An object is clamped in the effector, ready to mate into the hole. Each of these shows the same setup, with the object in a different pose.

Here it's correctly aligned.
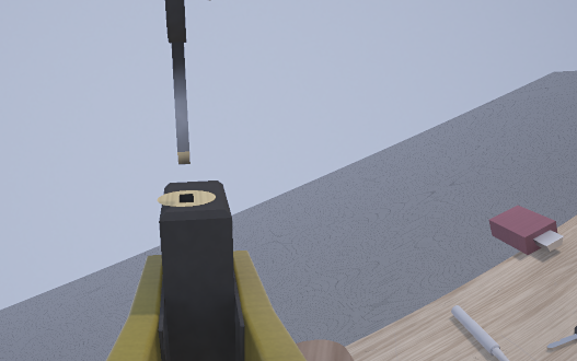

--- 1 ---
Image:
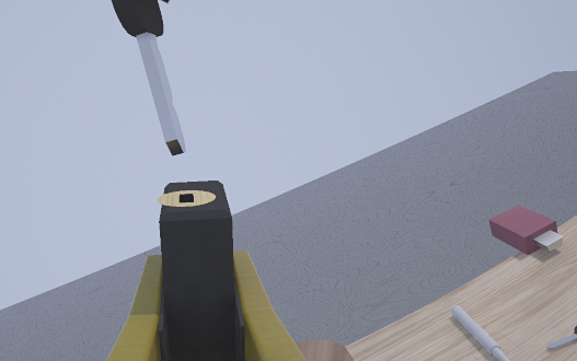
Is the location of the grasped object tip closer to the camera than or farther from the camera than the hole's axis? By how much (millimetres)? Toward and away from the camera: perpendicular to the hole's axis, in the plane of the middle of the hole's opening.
Closer, 3 mm
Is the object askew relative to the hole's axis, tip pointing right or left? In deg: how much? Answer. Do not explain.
Right, 12.3 degrees
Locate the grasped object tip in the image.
(179, 154)
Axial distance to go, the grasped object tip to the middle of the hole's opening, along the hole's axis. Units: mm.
10 mm

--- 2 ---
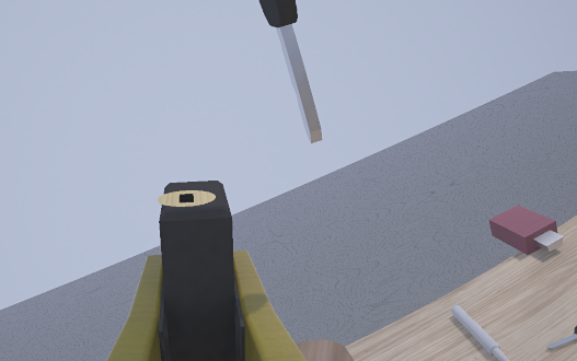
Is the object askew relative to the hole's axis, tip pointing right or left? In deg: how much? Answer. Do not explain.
Right, 14.8 degrees
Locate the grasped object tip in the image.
(315, 140)
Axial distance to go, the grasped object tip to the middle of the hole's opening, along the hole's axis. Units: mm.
11 mm

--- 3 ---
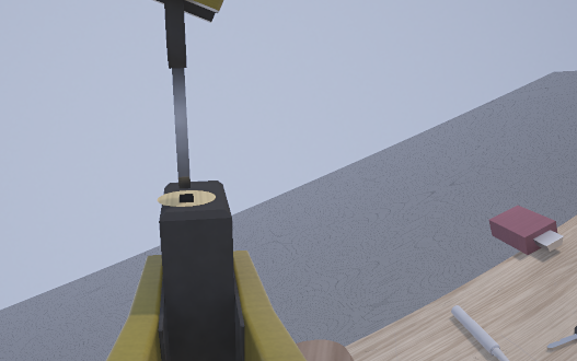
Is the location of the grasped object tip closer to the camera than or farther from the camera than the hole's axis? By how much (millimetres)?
0 mm
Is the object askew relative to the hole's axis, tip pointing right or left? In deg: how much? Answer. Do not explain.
0.0 degrees
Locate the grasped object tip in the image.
(184, 187)
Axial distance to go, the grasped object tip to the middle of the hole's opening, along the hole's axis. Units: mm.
2 mm

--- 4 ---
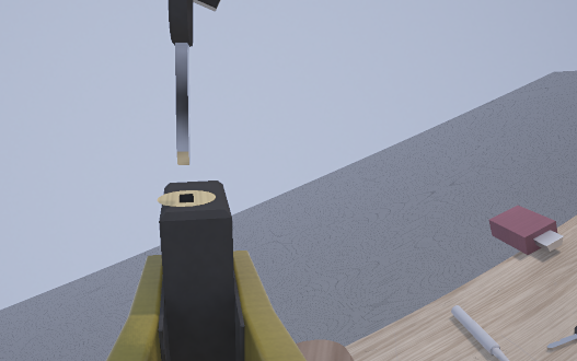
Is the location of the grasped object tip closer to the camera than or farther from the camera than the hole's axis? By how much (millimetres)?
0 mm
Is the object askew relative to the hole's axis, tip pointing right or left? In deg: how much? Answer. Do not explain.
Left, 2.3 degrees
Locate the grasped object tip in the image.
(184, 164)
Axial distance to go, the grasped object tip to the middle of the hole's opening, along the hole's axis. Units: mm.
7 mm

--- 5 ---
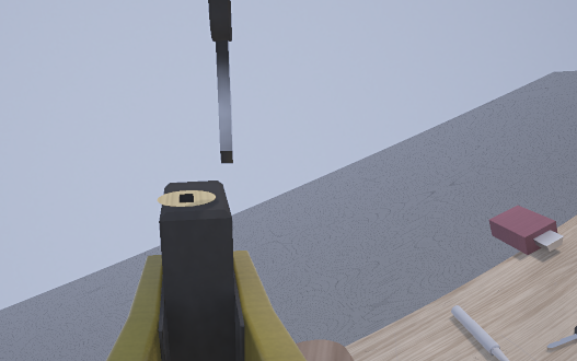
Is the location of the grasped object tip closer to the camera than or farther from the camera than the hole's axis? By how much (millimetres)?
0 mm
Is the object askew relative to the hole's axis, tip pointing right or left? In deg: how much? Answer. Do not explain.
Left, 0.1 degrees
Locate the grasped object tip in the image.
(227, 162)
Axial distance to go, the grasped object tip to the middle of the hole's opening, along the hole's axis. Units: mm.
7 mm

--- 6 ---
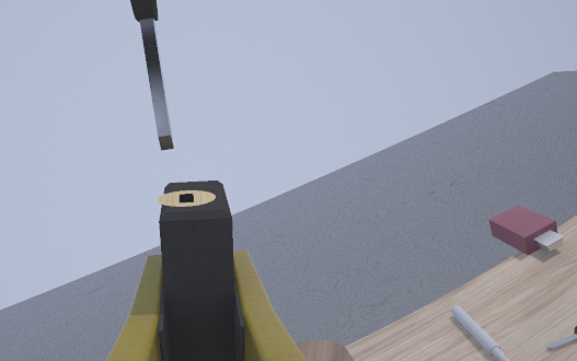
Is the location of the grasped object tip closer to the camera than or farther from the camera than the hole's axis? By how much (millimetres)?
Closer, 7 mm
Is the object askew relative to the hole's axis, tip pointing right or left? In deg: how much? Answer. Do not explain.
Right, 5.5 degrees
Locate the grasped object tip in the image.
(167, 148)
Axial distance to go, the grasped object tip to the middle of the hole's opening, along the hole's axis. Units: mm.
12 mm

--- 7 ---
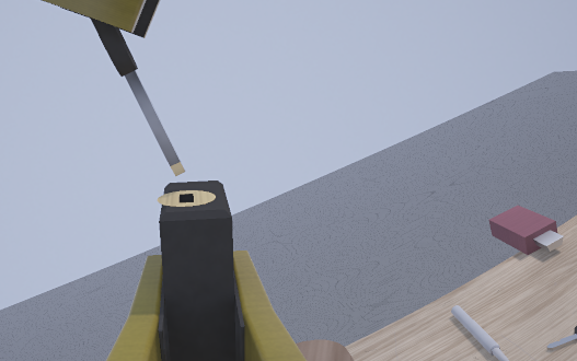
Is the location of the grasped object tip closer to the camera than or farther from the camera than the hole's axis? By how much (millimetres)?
Farther, 8 mm
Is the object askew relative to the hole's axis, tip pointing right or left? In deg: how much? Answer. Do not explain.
Right, 22.7 degrees
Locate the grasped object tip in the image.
(180, 173)
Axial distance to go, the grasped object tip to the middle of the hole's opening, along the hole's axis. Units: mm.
4 mm
